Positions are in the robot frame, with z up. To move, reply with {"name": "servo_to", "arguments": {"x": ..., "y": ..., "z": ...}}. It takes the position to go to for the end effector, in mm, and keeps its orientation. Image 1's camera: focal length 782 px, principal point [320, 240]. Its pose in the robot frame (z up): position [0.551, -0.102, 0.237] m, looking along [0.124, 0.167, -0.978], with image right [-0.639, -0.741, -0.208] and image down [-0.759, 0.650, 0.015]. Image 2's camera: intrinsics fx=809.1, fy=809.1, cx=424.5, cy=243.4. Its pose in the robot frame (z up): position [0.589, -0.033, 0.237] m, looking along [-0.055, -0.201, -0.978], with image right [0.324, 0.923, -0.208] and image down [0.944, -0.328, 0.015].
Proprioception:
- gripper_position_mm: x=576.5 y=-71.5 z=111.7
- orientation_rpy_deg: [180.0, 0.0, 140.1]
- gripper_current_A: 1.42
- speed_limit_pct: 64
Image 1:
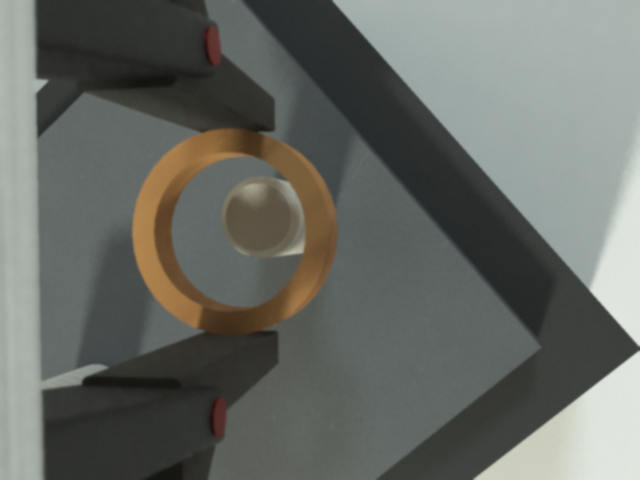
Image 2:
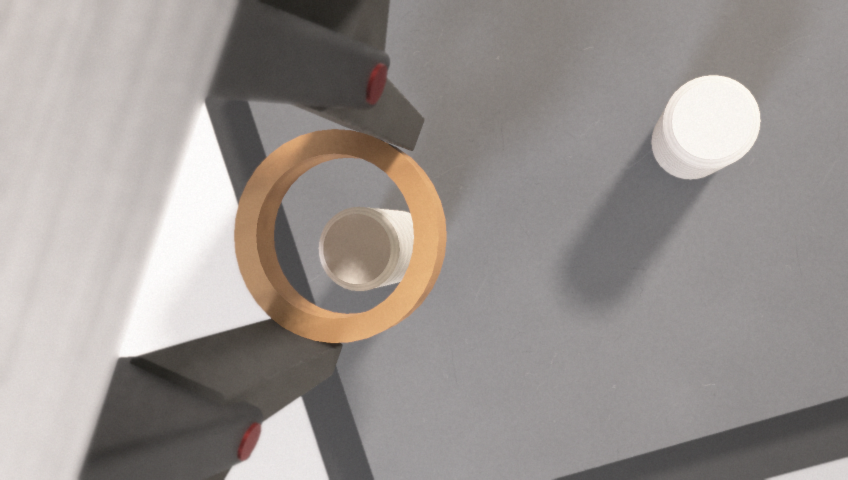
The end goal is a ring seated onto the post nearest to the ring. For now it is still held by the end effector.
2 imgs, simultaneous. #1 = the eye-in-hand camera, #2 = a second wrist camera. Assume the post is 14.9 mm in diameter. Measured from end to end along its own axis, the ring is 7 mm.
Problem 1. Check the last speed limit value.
64%

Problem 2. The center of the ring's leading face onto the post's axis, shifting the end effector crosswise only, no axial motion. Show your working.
Now at x=576.5 y=-71.5 z=111.7
Move by x=1.8 y=-1.8 z=0.0
x: 576.5 + 1.8 = 578.3
y: -71.5 - 1.8 = -73.3
z: 111.7 + 0.0 = 111.7
Answer: {"name": "servo_to", "arguments": {"x": 578.3, "y": -73.3, "z": 111.7}}
